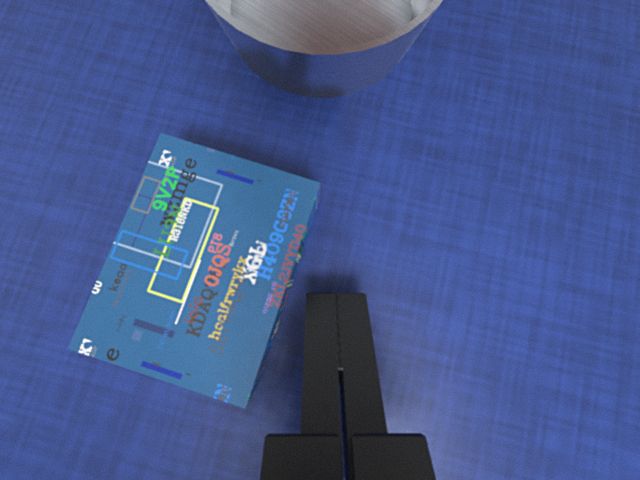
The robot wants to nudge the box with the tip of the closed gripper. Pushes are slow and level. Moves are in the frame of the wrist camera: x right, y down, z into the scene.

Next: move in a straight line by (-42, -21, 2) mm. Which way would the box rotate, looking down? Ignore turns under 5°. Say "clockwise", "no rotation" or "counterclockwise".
counterclockwise

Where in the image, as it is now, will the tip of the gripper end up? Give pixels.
(254, 259)

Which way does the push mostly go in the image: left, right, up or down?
left

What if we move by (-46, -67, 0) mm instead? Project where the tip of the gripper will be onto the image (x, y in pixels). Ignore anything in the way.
(245, 172)
